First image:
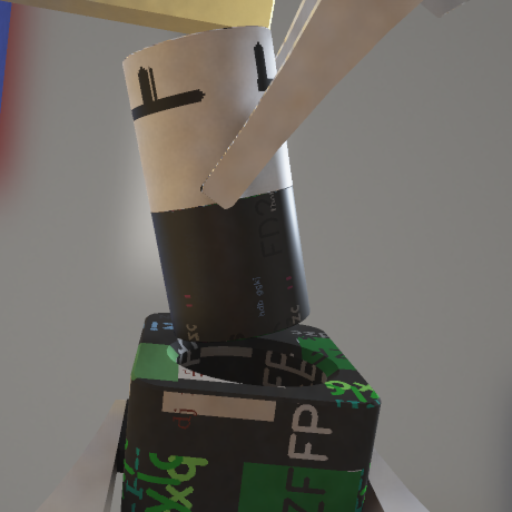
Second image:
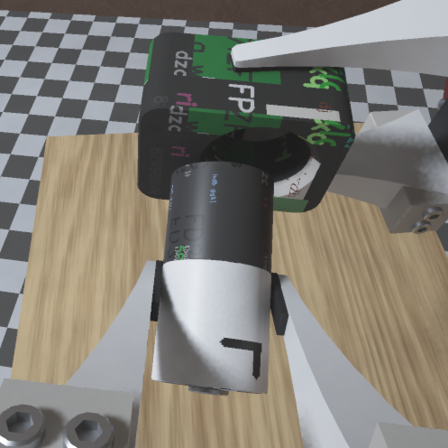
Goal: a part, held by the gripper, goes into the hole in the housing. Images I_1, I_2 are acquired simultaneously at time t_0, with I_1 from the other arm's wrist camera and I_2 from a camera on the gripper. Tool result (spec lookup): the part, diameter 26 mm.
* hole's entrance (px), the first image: [251, 357]
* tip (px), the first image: [241, 322]
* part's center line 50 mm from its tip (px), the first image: [195, 46]
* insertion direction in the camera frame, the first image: [-0.08, 0.97, 0.24]
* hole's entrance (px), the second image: [257, 166]
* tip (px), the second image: [222, 179]
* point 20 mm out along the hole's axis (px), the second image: [259, 233]
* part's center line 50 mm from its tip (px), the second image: [208, 387]
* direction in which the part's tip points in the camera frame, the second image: [0.11, -0.94, 0.33]
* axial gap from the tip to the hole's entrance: 4.2 mm
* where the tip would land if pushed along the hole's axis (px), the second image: [222, 166]
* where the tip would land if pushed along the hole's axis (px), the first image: [238, 343]
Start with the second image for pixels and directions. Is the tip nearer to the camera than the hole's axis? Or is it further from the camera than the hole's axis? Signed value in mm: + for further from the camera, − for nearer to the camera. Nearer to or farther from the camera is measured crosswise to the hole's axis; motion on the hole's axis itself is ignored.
0.1
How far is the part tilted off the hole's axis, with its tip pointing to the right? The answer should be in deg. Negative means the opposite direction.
2.7
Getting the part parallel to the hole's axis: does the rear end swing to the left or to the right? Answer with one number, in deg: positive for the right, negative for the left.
2.7
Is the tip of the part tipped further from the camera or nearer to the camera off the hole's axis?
nearer
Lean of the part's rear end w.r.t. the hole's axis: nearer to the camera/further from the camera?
further
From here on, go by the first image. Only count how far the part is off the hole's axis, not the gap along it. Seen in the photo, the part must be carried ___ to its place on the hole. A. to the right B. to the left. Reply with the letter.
A
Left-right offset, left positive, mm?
2.7 mm
